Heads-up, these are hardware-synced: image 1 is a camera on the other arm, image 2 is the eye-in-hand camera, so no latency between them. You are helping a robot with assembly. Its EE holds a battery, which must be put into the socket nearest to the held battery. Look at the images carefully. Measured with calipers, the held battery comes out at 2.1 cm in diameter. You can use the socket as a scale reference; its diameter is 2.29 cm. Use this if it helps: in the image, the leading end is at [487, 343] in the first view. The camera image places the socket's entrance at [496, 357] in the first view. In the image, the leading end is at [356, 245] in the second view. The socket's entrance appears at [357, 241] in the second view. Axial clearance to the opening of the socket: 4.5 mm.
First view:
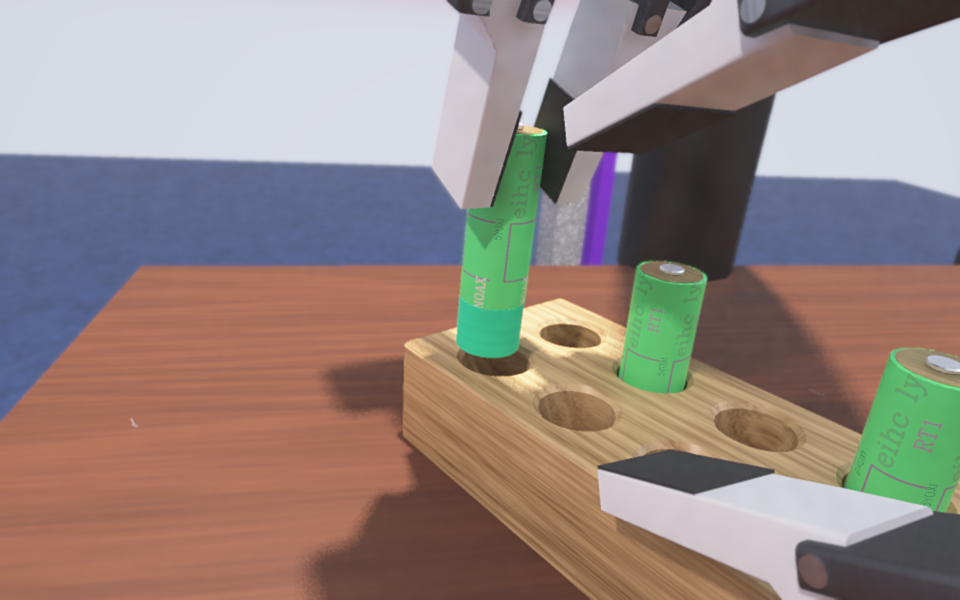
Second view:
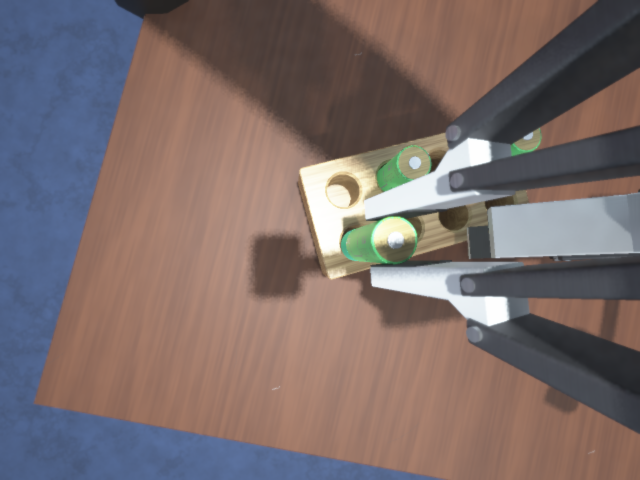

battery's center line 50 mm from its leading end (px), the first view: [503, 195]
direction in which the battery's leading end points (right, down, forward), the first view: [-0.09, 0.92, 0.39]
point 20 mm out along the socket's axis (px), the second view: [365, 240]
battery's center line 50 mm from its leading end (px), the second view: [380, 242]
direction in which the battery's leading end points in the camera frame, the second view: [-0.12, 0.05, 0.99]
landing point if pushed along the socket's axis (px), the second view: [354, 245]
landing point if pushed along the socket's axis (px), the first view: [486, 355]
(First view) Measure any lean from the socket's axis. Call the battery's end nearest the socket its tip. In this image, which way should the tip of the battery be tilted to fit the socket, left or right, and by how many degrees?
Right, 2 degrees
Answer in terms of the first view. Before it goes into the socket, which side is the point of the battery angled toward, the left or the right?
It's angled toward the left.
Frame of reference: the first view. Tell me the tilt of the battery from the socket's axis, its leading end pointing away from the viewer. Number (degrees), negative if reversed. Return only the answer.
1
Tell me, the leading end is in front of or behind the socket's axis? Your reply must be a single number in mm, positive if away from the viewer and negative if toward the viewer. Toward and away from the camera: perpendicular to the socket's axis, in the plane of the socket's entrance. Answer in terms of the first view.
0.7
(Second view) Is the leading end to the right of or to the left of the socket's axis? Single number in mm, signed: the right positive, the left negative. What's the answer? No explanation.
-2.1
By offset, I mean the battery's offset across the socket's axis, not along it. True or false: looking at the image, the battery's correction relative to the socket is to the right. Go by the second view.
True
